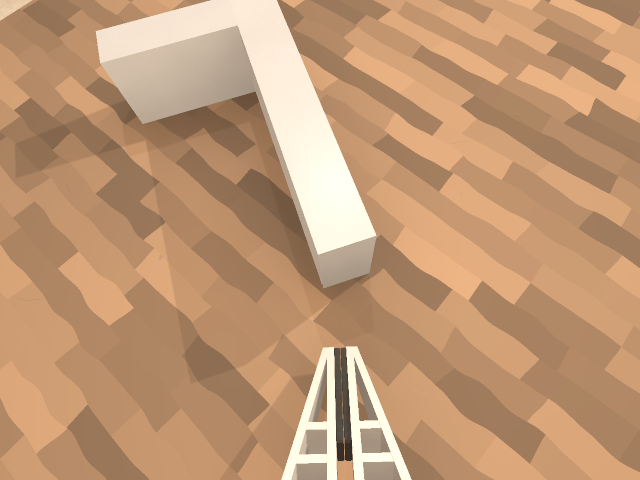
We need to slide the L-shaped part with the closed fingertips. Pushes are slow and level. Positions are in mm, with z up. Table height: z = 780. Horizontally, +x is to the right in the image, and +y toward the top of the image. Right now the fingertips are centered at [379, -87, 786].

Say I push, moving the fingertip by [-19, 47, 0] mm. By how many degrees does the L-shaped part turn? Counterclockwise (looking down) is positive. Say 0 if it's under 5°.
0
